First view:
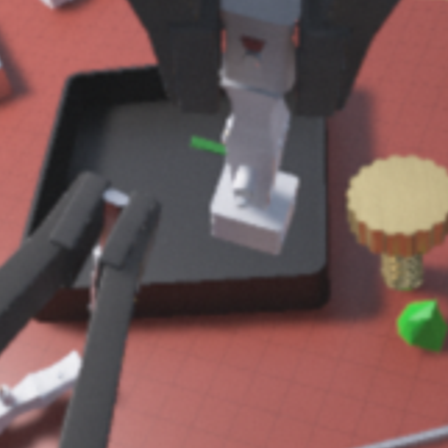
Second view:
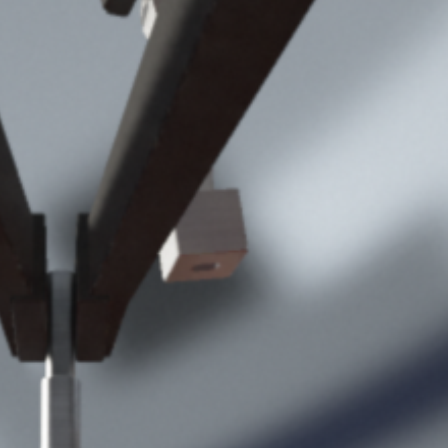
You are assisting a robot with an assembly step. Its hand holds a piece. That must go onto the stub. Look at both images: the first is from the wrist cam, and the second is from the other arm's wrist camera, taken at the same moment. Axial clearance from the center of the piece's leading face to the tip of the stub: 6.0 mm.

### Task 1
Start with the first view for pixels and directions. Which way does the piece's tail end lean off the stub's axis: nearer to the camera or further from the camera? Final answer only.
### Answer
nearer
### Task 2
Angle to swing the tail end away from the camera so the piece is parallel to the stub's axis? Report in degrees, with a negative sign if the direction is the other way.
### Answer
13
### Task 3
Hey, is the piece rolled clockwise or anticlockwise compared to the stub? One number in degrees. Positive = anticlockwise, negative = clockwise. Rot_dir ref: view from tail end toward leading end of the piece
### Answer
3
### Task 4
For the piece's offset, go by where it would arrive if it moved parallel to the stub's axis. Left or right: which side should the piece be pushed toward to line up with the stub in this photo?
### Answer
left
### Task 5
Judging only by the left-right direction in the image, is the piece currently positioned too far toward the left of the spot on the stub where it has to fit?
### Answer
No
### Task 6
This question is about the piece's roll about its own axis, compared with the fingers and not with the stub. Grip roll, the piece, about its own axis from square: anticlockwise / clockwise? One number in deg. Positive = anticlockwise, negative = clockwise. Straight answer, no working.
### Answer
-16
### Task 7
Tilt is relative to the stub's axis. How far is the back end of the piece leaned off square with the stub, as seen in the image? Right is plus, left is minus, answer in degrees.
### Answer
-9°
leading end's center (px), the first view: (253, 220)
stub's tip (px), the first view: (116, 197)
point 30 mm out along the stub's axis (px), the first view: (125, 118)
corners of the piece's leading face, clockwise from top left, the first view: (229, 186), (294, 205), (278, 255), (211, 236)
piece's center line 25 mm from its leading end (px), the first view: (255, 175)
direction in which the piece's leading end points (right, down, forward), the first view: [0.02, 0.34, 0.94]
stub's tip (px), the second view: (61, 275)
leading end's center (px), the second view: (204, 267)
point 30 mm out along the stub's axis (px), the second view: (61, 173)
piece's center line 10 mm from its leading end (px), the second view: (198, 227)
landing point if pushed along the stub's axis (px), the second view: (206, 288)
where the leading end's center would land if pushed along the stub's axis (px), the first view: (248, 233)
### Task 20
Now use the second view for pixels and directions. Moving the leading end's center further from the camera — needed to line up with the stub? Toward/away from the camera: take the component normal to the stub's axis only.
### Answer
no
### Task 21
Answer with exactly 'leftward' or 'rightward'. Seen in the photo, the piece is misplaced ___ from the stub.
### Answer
rightward
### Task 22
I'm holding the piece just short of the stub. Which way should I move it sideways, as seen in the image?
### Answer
Left.
